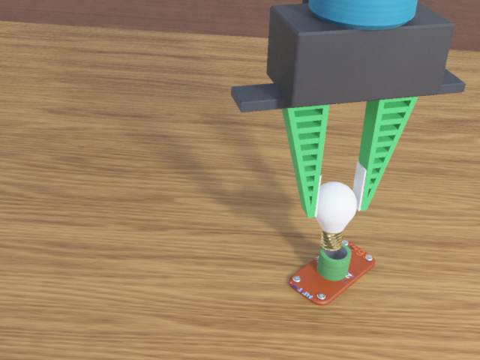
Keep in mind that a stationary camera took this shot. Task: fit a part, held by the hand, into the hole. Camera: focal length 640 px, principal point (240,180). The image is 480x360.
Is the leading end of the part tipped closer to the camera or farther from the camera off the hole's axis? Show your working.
Leading end at (331,245)
30 mm back along its center line: (333,205)
If it were straight, that would be at (337,209)
The difference has a component of 3.5 px farther from the camera
At about 0.98 px/mm, that's 3.5 / 0.98 = 3.6 mm
Its back end leans asin(3.6 / 30) = 7° that way, so its leading end points closer to the camera
Answer: closer

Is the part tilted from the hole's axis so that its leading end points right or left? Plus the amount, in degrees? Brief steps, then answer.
Leading end at (331,245)
30 mm back along its center line: (333,205)
If it were straight, that would be at (337,209)
The difference has a component of 4.8 px left
At about 1.62 px/mm, that's 4.8 / 1.62 = 3.0 mm
Its back end leans asin(3.0 / 30) = 6° that way, so its leading end points right
Answer: right, 6°

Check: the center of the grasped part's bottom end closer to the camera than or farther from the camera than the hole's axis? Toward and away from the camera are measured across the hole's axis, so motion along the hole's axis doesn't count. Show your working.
Leading end at (331,245), hole at (335,251)
Gap along the axis ≈ 2.2 mm
Pushed straight in, it lands at (330,248)
Its miss has a component of 2.5 px farther from the camera
Scale that way ≈ 1.02 px/mm
Offset = 2.5 / 1.02 = 2.5 mm
Answer: farther
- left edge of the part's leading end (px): (320,244)
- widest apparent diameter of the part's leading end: 21 px
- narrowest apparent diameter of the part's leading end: 12 px
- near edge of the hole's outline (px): (334,259)
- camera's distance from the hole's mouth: 42.3 cm
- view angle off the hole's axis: 48°
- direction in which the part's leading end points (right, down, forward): [0.02, 0.88, 0.48]
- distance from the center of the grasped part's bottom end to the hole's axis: 4.2 mm
